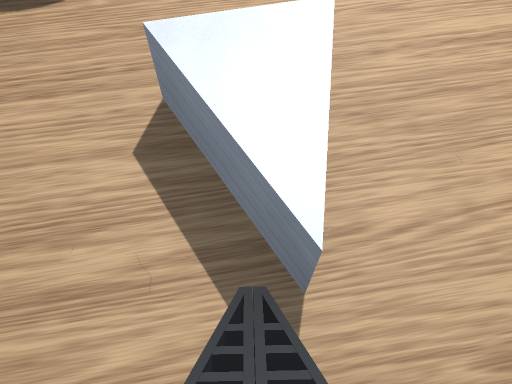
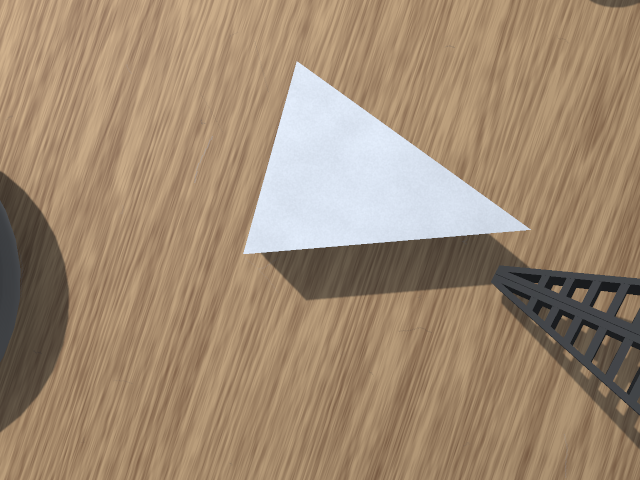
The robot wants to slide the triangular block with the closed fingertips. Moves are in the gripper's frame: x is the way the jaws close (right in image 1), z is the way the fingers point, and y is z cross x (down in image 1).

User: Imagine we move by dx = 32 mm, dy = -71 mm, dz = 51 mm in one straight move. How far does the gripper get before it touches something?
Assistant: About 19 mm
